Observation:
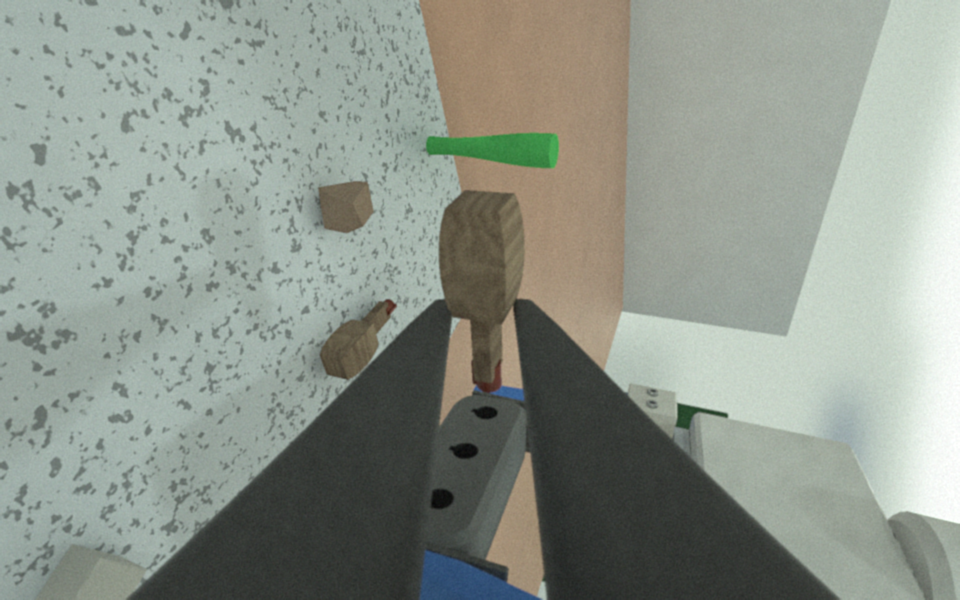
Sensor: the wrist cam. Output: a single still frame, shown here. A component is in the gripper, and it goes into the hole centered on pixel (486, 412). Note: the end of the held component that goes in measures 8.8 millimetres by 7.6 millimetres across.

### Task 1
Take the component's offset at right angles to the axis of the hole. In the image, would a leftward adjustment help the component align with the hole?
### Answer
Yes
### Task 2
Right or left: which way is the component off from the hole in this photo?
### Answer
It's off to the right.
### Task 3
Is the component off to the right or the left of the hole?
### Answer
It's off to the right.
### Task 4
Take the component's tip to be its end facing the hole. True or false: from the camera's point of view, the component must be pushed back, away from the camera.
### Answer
True
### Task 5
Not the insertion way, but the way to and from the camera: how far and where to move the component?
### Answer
16.4 mm farther from the camera
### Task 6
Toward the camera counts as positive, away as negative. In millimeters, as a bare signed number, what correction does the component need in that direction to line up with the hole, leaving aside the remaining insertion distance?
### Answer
-16.4
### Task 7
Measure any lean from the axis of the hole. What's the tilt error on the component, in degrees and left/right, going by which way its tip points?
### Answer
2° right
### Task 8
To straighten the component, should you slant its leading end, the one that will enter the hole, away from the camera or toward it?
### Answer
toward
